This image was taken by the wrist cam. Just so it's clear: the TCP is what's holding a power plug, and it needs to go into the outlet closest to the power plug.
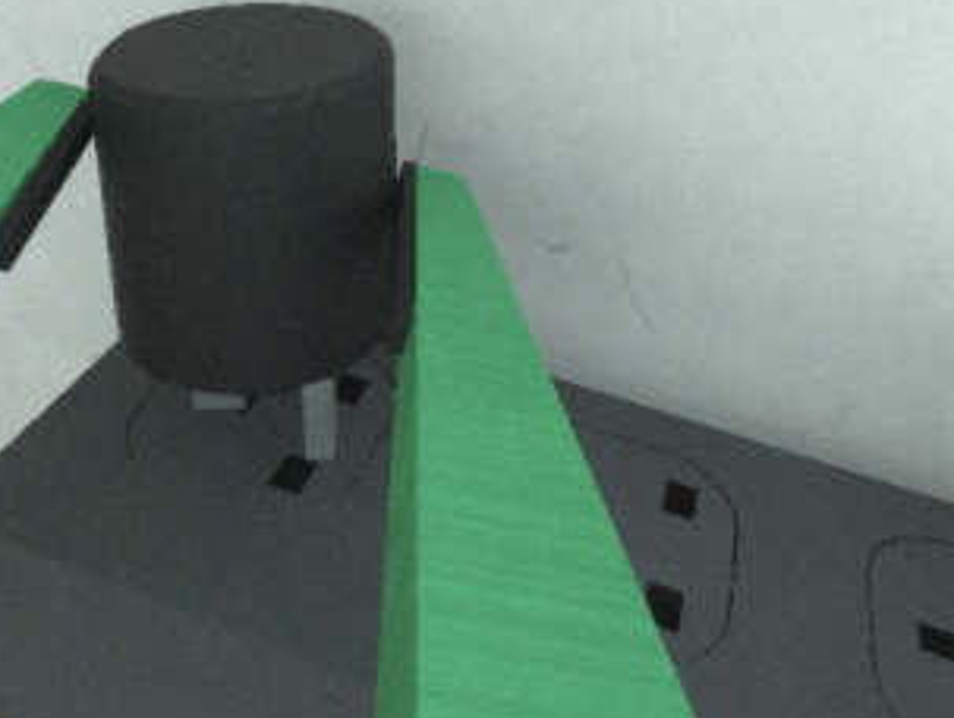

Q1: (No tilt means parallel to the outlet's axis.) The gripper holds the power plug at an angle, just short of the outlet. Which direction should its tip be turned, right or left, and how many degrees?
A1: Left, 8 degrees
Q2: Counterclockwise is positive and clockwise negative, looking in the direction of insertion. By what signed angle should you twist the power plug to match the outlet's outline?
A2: -19°
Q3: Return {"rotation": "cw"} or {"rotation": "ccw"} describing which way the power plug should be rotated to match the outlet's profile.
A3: {"rotation": "cw"}
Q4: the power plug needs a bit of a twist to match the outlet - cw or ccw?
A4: cw
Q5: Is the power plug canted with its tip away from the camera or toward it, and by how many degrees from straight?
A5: Tip toward the camera, 3°
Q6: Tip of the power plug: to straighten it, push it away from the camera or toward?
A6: Away
